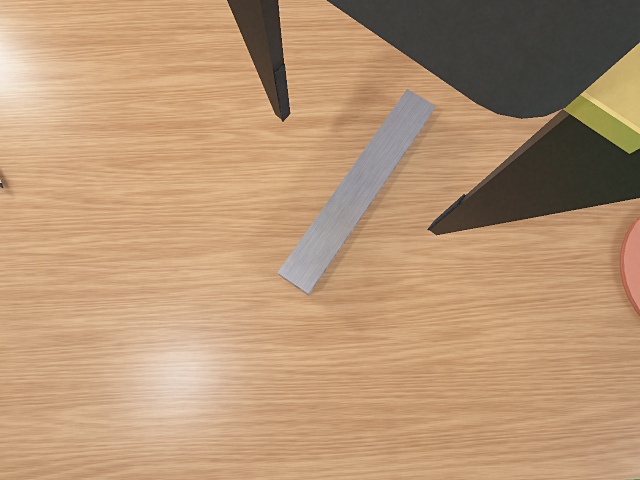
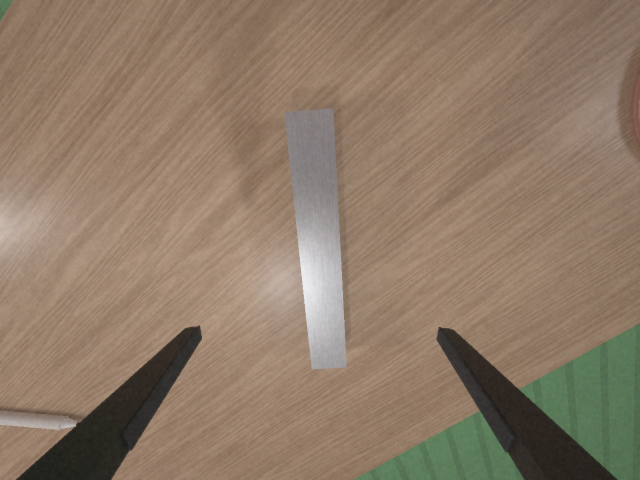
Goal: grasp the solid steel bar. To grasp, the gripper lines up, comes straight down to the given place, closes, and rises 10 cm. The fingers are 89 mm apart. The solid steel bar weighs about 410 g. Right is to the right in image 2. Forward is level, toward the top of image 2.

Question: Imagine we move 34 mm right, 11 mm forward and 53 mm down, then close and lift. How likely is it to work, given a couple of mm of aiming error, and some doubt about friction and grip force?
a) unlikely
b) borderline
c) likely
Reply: b

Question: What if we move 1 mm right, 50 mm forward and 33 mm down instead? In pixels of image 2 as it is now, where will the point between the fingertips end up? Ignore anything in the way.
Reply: (322, 186)

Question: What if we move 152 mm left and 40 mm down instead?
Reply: (28, 282)

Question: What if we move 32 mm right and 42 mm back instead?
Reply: (394, 414)

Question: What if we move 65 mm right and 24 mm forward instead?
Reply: (505, 276)

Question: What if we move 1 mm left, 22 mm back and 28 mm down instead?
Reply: (317, 333)

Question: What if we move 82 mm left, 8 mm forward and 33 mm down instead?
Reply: (151, 274)

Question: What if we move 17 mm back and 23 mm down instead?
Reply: (319, 329)
